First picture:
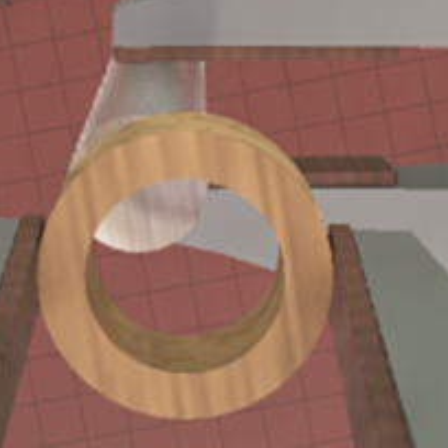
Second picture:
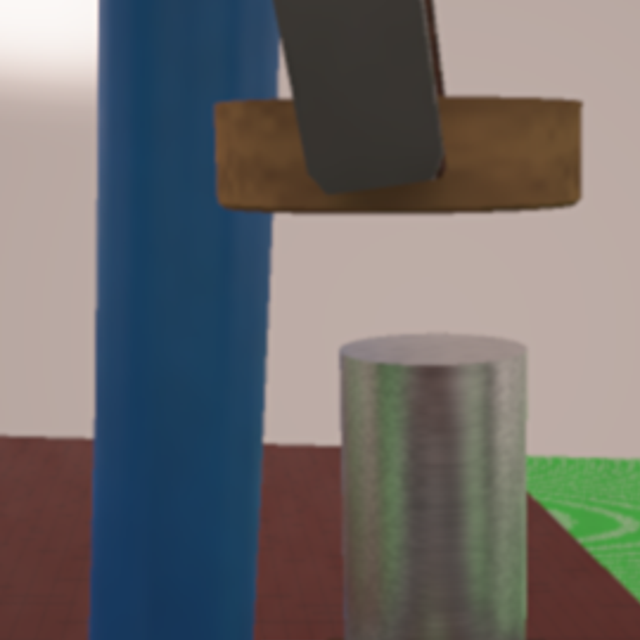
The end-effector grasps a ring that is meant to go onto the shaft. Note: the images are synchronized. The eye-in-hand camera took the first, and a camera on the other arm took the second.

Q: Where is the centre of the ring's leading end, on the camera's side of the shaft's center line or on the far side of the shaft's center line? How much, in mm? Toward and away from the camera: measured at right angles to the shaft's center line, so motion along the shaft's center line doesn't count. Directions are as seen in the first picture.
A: 1 mm to the far side
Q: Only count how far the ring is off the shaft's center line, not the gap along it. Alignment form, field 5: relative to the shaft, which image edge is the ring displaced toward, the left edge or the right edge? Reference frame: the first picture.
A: Right edge
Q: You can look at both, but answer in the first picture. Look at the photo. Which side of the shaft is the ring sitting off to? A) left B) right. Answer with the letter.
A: B
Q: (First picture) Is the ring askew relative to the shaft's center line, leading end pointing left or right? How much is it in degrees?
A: 0°
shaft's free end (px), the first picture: (137, 183)
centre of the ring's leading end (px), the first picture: (185, 246)
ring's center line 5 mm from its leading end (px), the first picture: (184, 276)
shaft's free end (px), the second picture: (433, 348)
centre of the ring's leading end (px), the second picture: (400, 205)
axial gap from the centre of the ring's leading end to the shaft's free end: 8 mm
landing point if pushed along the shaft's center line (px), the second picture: (402, 360)
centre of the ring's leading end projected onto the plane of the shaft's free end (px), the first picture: (187, 205)
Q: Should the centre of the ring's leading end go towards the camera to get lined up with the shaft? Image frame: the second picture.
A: no
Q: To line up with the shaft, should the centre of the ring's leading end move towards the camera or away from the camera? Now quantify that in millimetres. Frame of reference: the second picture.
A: 4 mm away
